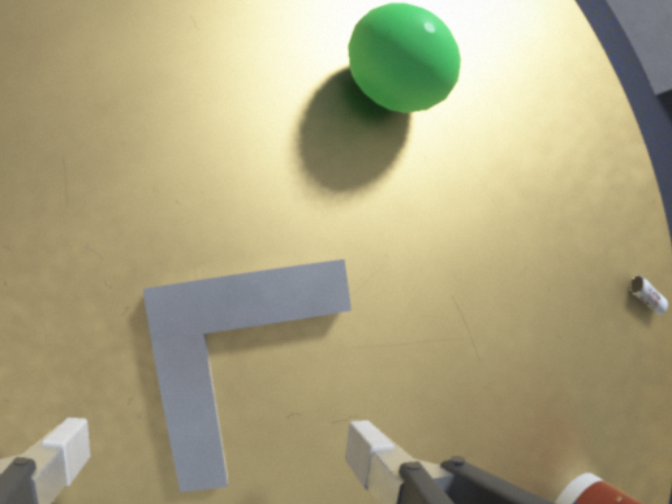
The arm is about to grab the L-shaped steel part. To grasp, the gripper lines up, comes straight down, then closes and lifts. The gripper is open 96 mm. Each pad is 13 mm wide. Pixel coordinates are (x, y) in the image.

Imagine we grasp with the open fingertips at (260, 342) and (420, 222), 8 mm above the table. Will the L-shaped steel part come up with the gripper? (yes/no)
no
